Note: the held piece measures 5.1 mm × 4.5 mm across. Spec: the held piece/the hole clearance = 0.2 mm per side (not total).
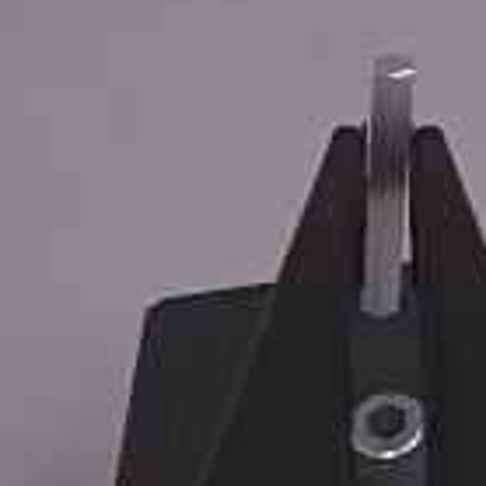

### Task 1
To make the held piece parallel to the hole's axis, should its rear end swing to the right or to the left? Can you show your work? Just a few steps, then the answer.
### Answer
Tip at (379, 304)
30 mm back along its center line: (392, 91)
If it were straight, that would be at (342, 102)
The difference has a component of 51.4 px to the right
At about 9.01 px/mm, that's 51.4 / 9.01 = 5.7 mm
Its rear end leans asin(5.7 / 30) = 11° that way, so its tip points to the left
=> Left

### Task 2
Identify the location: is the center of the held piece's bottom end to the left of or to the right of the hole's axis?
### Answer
Right

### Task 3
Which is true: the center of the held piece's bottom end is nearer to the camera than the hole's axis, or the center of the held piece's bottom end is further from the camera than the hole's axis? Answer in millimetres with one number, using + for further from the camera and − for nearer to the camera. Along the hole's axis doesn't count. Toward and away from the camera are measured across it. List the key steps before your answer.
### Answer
Tip at (379, 304), hole at (386, 421)
Gap along the axis ≈ 12.8 mm
Pushed straight in, it lands at (393, 380)
Its miss has a component of 38.9 px further from the camera
Scale that way ≈ 6.63 px/mm
Offset = 38.9 / 6.63 = 5.9 mm
=> 5.9

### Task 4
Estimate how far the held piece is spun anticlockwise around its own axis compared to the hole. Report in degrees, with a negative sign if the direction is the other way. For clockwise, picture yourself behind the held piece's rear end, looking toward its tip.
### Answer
-4

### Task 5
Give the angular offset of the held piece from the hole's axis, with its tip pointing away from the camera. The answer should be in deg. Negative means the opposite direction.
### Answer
-2
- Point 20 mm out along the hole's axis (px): (362, 298)
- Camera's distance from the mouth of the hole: 15.2 cm
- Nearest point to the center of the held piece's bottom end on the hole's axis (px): (371, 345)
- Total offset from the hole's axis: 6.2 mm
